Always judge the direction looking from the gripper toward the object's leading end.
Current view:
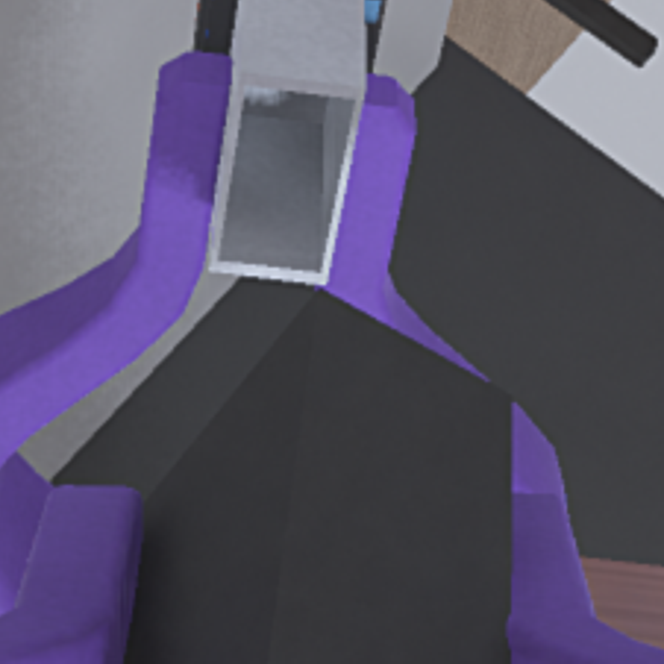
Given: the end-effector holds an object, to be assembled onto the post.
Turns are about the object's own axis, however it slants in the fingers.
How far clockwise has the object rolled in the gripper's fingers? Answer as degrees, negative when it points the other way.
31.5
